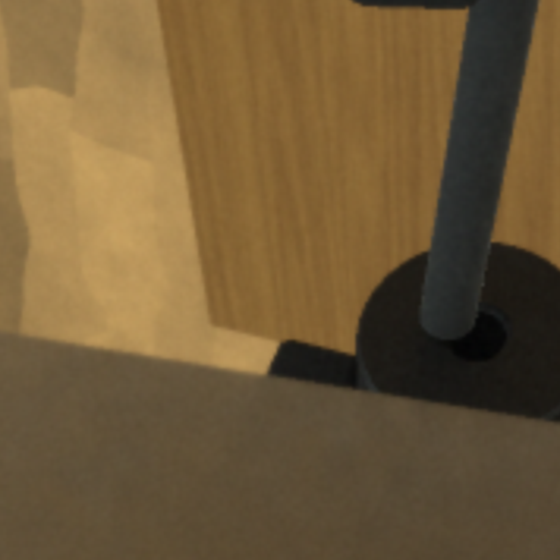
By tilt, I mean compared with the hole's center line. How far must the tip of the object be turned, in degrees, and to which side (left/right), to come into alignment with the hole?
5 degrees, right

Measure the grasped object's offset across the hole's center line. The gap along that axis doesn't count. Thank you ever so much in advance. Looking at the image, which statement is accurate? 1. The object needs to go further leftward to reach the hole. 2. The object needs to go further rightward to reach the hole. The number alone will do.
2

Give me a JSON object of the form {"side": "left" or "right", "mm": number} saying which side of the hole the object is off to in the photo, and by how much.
{"side": "left", "mm": 2.6}

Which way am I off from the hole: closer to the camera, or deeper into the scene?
Deeper into the scene.

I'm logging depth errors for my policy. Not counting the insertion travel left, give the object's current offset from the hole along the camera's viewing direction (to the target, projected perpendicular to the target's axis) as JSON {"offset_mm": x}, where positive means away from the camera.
{"offset_mm": 0.9}
